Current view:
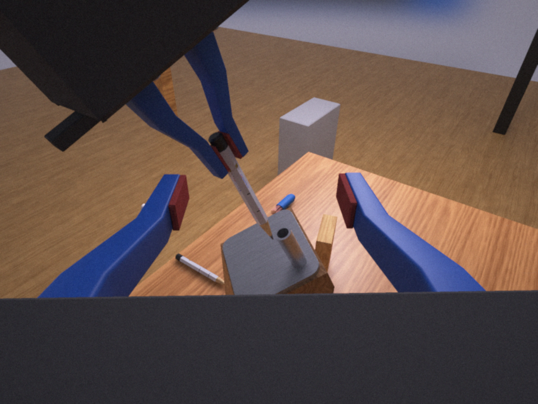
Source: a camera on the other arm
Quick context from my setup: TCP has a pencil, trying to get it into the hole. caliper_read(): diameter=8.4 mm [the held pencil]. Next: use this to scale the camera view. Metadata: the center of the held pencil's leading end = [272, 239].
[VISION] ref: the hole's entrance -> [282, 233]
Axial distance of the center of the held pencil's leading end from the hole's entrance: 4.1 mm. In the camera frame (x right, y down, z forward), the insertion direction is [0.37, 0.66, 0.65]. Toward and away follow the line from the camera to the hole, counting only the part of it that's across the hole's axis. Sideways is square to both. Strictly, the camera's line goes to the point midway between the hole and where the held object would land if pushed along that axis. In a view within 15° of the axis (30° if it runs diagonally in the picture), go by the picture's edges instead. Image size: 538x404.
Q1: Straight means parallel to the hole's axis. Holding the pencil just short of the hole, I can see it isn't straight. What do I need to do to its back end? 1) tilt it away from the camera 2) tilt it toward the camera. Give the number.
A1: 2
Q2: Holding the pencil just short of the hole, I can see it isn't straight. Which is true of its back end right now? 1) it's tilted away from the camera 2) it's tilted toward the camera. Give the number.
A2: 1
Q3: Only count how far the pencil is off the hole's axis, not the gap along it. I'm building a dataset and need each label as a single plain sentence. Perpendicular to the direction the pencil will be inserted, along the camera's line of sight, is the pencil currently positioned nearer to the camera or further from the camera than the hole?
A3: It is positioned nearer to the camera.
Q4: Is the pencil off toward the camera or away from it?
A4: toward
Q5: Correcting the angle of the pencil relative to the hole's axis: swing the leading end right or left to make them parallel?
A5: right
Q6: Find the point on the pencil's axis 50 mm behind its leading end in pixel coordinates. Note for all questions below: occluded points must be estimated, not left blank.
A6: [243, 187]
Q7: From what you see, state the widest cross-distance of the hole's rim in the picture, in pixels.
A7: 12 px
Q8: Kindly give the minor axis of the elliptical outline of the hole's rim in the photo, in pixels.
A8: 9 px
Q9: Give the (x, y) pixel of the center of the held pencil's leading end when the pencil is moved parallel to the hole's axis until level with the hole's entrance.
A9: [275, 242]
